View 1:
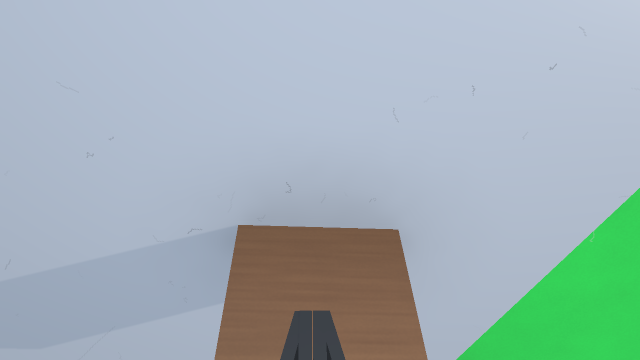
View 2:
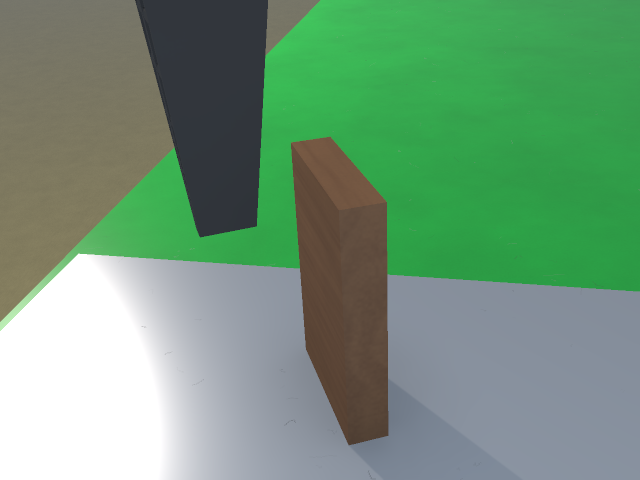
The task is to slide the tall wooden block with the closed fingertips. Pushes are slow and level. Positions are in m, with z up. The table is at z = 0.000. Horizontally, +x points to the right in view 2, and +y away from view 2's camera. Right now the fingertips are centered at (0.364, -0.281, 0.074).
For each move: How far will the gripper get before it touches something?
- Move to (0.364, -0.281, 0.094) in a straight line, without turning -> All the way
